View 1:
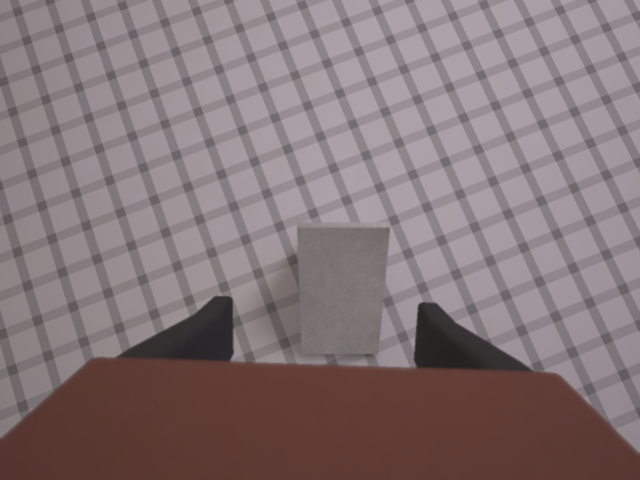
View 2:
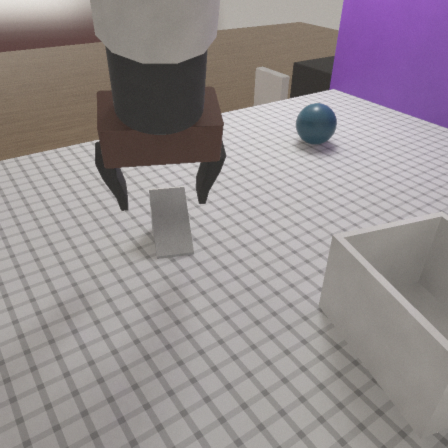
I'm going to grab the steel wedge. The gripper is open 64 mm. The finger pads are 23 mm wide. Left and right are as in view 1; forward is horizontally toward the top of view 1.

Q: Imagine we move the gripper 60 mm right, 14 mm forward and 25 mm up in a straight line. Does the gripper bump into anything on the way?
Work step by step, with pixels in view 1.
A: Path of the gripper's tip: (324, 330) to (525, 286)
Height above the table: 59 mm to 84 mm
Nothing is in the way.
Answer: No.
